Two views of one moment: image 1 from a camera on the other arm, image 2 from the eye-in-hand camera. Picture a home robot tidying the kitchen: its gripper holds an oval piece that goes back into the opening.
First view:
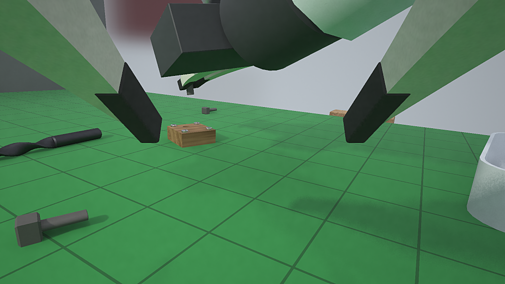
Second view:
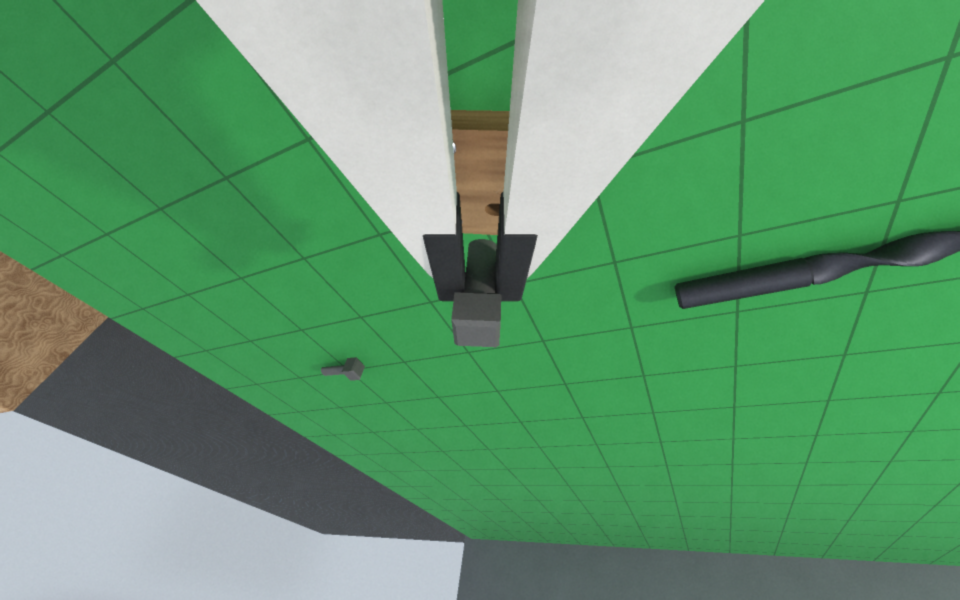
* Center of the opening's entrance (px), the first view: (186, 126)
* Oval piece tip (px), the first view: (190, 94)
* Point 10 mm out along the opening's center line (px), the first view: (185, 117)
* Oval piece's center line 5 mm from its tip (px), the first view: (190, 90)
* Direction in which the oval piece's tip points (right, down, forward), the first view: [0.08, 0.97, 0.22]
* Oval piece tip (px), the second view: (482, 245)
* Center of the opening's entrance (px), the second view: (495, 209)
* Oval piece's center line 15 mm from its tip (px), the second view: (479, 287)
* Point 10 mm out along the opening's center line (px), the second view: (492, 226)
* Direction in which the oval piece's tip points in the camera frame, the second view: [0.06, -0.81, 0.59]
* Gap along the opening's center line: 37.1 mm
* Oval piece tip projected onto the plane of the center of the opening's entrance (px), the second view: (496, 175)
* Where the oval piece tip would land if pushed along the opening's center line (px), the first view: (191, 128)

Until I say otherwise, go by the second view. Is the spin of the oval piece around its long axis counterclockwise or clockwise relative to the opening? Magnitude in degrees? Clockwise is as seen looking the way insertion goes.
2° clockwise

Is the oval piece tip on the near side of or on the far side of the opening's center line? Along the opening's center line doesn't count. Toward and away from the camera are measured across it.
Near side

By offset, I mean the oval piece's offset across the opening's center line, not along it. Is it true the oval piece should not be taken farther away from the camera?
No

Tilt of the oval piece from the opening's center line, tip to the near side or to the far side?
Near side

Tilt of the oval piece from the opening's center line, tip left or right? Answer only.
Left

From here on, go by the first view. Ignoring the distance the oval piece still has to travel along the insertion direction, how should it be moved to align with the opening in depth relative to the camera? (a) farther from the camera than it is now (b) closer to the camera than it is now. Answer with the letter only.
a

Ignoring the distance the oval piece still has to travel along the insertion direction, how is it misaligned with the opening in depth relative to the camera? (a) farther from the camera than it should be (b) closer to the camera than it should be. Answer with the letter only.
b

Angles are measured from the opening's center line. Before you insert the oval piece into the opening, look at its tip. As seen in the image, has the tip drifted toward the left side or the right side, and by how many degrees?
The right side, 6 degrees
